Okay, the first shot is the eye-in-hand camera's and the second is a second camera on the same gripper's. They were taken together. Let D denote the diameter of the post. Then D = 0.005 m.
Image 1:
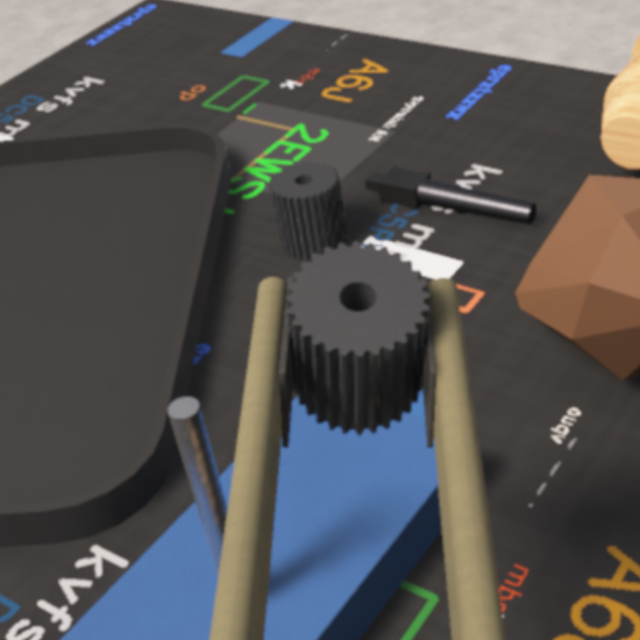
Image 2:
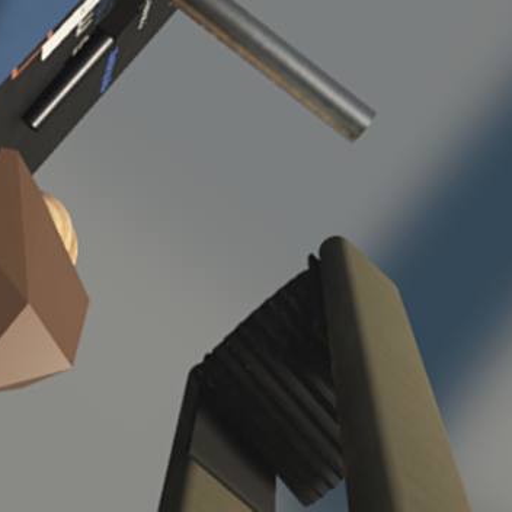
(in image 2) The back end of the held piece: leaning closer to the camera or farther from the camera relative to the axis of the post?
closer
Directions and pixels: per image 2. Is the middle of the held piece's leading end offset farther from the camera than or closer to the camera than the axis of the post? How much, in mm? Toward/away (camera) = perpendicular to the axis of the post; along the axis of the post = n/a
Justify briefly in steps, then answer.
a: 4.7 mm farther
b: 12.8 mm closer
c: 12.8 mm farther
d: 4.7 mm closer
Image 2: leading end at [250, 321], post at [363, 127]
Image 1: leading end at [357, 378], post at [183, 407]
Let g be the gap along the axis, d the offset away from image 2's camera, and s the offset downward in image 2
s ≈ 28.2 mm
In image 2 it looks 4.0 mm out along the axis: 0.99 g - 0.11 d + 0.01 s = 4.0
In image 1 it looks -3.4 mm out along the axis: 0.76 g + 0.56 d - 0.33 s = -3.4
Solving: g = 4.3 mm, d = 4.7 mm
Final answer: a
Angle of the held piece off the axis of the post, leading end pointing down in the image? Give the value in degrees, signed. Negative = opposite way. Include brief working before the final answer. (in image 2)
Leading end at [250, 321]
10 mm back along its center line: [302, 381]
If it were straight, that would be at [311, 368]
The difference has a component of 13.1 px down in the image
At about 7.84 px/mm, that's 13.1 / 7.84 = 1.7 mm
Its back end leans asin(1.7 / 10) = 10° that way, so its leading end points up in the image
Final answer: -10
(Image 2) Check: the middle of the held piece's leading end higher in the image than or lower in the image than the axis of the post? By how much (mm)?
28.2 mm lower
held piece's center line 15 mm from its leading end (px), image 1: [357, 322]
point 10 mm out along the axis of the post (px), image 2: [426, 177]
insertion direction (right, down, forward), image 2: [-0.79, -0.61, -0.06]
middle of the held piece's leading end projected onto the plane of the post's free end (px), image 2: [224, 302]
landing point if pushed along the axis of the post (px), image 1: [361, 398]
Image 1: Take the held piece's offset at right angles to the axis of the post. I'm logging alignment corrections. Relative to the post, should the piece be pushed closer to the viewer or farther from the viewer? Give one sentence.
It should be pushed farther from the viewer.
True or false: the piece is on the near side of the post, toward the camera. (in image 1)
True
